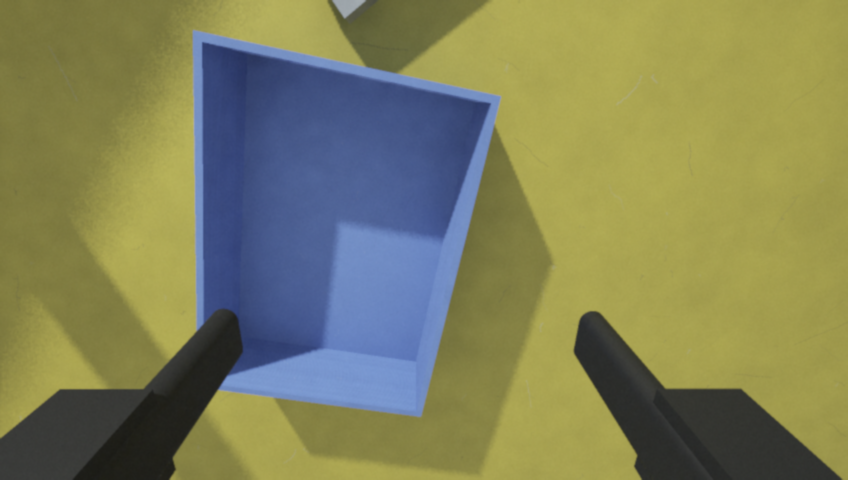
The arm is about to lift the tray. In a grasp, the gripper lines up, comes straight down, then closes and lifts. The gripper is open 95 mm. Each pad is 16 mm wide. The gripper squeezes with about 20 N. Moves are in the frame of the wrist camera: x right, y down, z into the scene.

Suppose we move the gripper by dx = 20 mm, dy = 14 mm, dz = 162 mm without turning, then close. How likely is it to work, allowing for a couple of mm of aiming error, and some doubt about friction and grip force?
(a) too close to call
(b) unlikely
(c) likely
c

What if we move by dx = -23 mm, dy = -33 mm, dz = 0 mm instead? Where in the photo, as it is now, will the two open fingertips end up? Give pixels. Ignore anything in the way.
(161, 214) and (496, 219)

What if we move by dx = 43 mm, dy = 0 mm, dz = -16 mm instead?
(389, 348) and (775, 349)

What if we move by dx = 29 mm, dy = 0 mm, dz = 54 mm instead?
(372, 301) and (593, 302)

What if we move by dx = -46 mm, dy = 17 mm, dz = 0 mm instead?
(78, 391) and (415, 391)

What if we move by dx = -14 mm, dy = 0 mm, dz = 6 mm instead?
(206, 326) and (521, 328)

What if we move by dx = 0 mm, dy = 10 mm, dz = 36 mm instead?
(288, 335) and (539, 336)

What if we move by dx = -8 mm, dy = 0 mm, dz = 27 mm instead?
(257, 313) and (523, 314)

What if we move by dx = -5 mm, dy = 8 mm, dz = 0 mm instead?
(225, 361) and (558, 361)
